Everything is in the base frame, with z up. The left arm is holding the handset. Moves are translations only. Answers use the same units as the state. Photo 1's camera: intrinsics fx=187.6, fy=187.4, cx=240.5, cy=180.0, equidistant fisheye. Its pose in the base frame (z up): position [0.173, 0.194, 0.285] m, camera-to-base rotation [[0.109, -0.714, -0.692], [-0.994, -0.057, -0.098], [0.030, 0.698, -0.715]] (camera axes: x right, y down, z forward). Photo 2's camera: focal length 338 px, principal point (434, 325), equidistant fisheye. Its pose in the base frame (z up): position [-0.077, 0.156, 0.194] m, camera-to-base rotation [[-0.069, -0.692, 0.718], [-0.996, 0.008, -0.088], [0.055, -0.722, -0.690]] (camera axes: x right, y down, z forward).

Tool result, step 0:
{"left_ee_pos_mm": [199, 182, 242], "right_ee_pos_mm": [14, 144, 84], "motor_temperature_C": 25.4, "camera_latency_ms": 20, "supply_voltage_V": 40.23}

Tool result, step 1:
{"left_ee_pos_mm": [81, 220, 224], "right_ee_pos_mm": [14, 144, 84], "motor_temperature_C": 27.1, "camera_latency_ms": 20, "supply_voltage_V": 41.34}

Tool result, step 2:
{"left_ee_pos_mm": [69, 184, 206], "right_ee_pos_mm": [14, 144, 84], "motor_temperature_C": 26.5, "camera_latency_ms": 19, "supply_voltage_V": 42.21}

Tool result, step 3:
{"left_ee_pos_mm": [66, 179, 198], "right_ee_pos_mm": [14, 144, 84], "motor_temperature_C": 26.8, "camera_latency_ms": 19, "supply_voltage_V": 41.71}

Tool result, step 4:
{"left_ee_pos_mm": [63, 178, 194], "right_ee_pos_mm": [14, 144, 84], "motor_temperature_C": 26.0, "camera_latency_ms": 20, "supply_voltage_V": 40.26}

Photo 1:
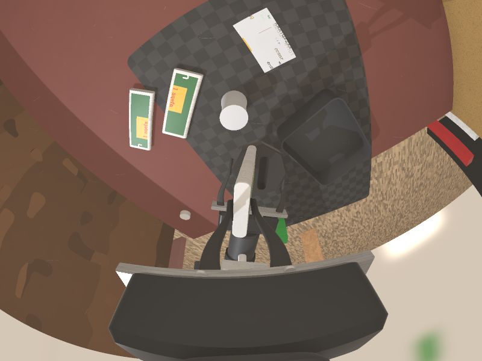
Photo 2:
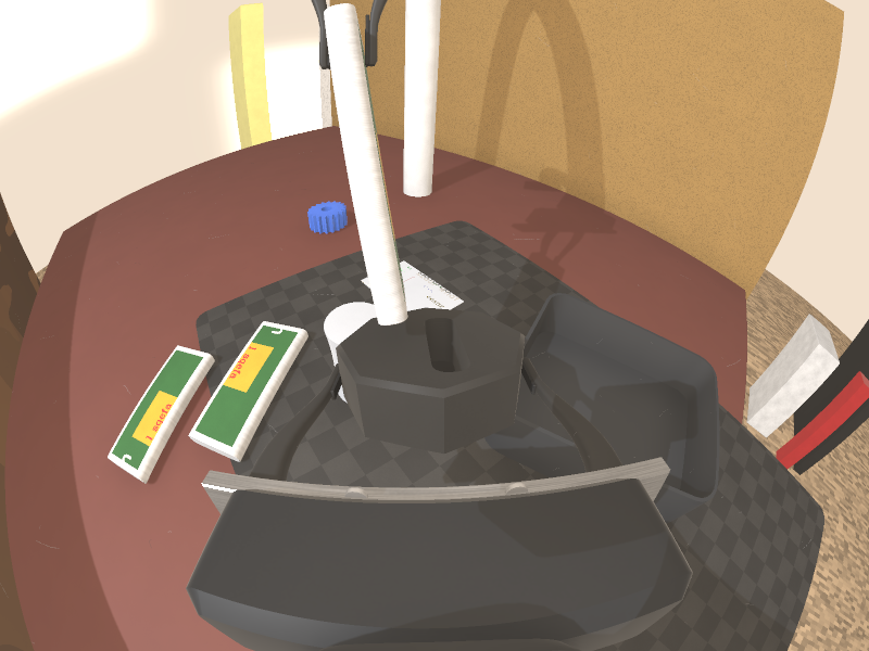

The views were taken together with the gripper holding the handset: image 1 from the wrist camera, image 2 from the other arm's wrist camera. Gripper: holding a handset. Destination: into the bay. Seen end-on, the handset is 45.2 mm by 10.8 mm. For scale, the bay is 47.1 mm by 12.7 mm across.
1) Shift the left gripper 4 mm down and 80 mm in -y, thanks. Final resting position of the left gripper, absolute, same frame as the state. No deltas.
[63, 98, 190]

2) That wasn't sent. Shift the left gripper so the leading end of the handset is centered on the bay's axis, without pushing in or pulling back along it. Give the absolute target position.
[48, 159, 201]
